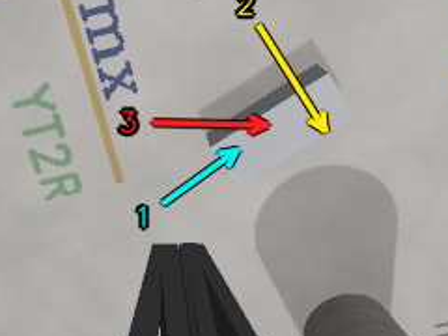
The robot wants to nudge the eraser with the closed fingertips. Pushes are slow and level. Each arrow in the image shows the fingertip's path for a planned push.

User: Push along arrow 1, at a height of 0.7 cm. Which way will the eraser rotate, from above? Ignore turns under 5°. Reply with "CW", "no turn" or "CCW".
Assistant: no turn

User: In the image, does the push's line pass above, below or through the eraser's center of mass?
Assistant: Through it

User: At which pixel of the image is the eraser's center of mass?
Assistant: (277, 125)

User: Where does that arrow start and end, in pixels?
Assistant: From (164, 202) to (236, 150)
